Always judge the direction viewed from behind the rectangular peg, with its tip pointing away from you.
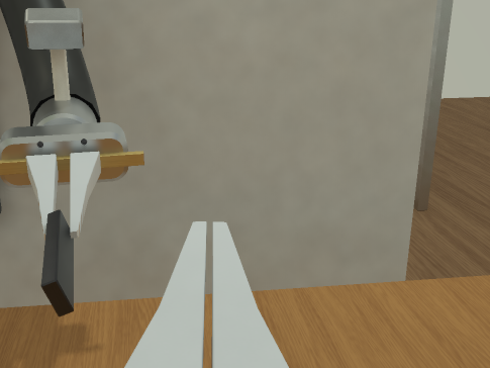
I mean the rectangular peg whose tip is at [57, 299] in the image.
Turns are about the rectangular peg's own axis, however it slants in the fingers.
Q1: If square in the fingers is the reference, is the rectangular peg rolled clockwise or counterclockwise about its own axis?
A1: clockwise
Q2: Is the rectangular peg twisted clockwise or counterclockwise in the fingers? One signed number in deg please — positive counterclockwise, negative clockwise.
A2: -19
